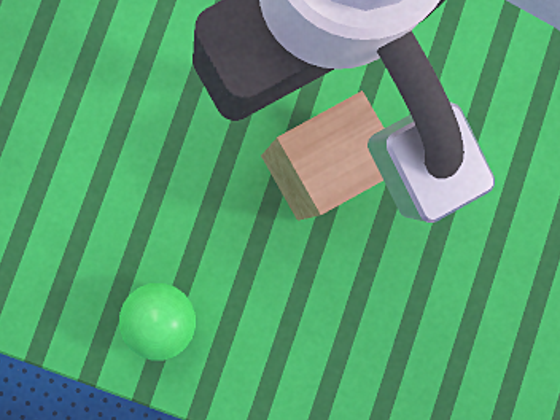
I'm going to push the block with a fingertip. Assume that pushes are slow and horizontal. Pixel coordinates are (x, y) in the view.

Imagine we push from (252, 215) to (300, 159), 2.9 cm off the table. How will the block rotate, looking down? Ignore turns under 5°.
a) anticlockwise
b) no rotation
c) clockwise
c
